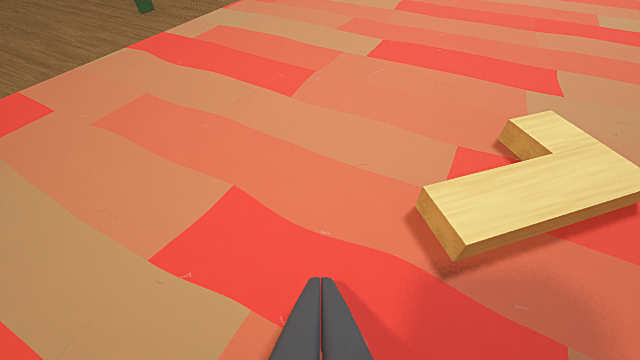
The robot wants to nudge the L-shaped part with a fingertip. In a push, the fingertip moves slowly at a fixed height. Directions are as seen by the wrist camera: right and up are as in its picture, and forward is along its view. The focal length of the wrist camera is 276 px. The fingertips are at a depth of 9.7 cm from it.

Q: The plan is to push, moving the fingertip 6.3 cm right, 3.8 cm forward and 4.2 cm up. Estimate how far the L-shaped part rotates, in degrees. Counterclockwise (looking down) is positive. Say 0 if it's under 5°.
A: -11
